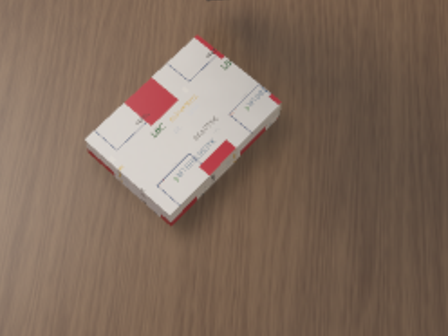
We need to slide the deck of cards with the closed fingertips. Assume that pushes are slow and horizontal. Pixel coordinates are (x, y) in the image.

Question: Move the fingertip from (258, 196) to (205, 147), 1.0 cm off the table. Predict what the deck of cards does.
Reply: It slides along with almost no turn.
